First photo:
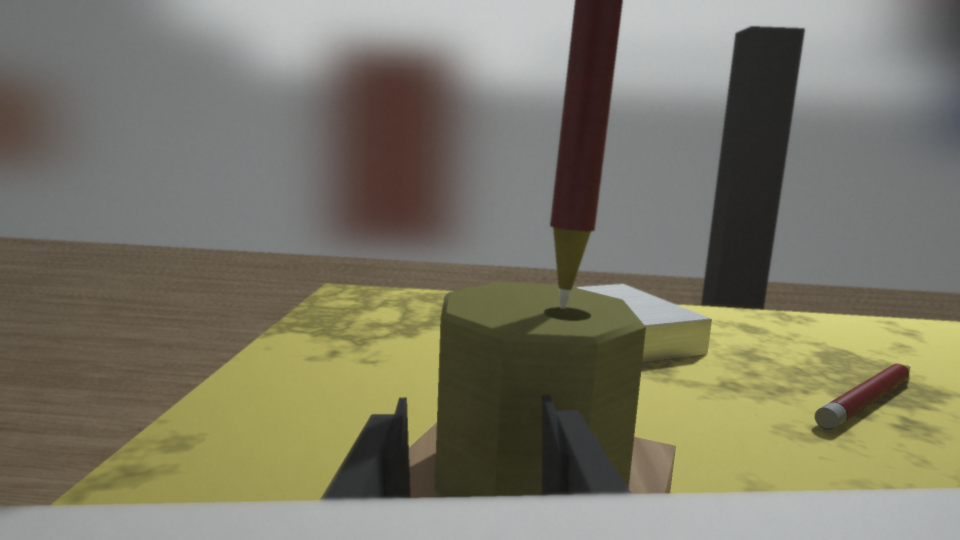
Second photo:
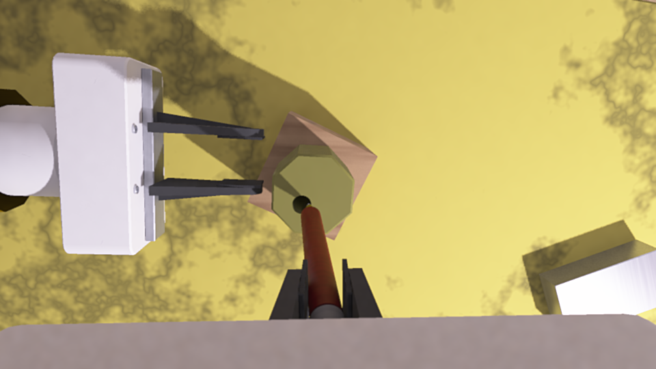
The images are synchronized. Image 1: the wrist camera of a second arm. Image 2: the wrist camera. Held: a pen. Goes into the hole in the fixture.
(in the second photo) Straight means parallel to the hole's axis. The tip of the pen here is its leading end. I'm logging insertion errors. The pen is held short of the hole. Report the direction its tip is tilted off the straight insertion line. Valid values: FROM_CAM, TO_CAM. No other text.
TO_CAM
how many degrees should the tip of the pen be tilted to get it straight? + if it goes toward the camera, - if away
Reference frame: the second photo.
-3°
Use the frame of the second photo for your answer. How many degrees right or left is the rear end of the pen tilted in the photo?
3° right.
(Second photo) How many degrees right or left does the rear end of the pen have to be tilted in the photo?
3° left.
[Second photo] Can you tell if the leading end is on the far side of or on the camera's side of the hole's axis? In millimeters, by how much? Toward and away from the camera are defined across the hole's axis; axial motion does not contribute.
camera's side, 0.4 mm
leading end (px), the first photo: (562, 308)
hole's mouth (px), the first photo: (567, 313)
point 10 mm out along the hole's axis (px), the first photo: (570, 273)
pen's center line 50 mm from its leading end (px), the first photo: (587, 100)
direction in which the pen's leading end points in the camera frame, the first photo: [-0.09, 0.98, 0.17]
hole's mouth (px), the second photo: (301, 204)
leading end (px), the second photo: (308, 204)
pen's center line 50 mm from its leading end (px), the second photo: (314, 238)
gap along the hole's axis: 0.2 mm
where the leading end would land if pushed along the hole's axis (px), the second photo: (308, 204)
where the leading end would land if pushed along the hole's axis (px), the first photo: (562, 308)
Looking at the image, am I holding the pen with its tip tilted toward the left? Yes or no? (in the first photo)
Yes
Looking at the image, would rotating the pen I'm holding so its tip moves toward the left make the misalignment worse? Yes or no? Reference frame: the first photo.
Yes
